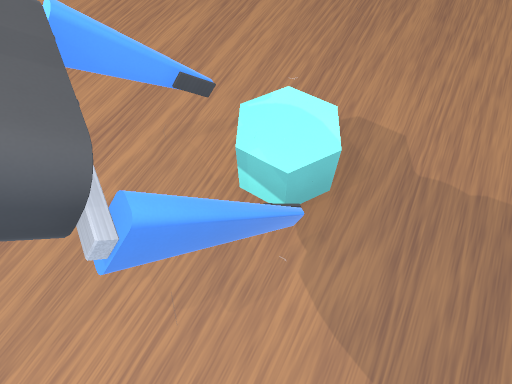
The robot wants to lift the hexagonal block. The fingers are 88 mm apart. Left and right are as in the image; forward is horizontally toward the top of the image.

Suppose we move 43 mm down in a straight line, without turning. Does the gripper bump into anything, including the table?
Yes.
